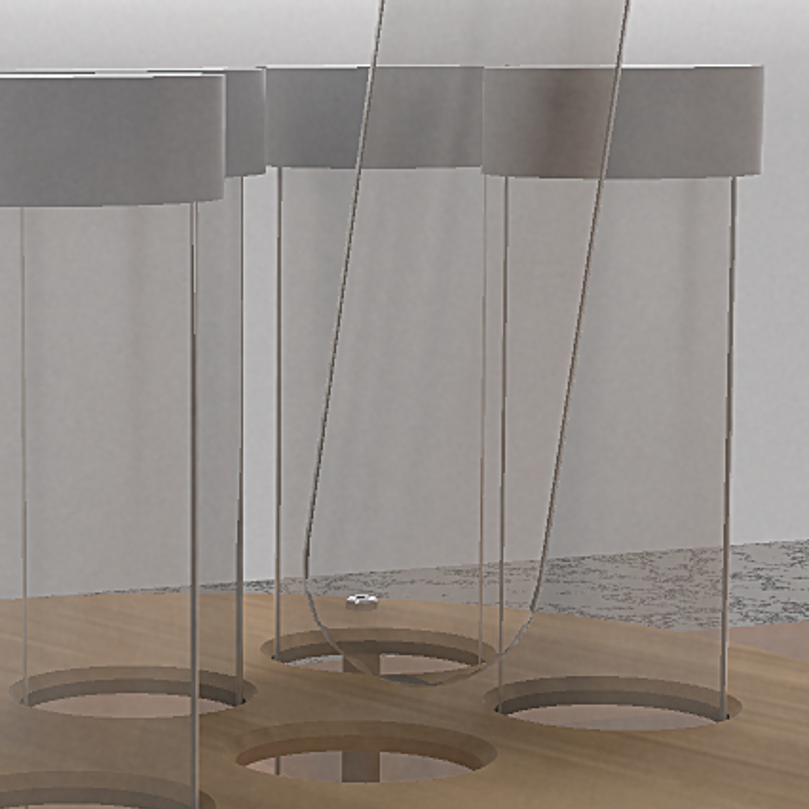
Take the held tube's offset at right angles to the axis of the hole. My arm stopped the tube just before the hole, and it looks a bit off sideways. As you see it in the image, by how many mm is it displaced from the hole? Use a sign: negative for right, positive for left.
-4.9 mm

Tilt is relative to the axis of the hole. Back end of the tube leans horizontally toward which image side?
Right

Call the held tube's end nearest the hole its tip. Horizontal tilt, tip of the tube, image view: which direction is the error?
Left

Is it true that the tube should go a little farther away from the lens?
No
